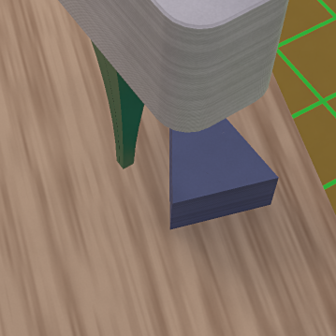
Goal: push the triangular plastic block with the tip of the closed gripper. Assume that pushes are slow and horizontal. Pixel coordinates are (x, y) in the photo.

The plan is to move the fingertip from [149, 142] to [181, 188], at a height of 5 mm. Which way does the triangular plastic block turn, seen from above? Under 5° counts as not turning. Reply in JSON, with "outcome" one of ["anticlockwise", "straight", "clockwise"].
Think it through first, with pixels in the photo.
In the photo, it goes mostly down.
The center of mass is at [204, 157]. Projected to the push's height, it's at [203, 165].
The push's line passes left of the center of mass.
Pushing down, left of the center of mass, turns it counterclockwise.
Answer: {"outcome": "anticlockwise"}
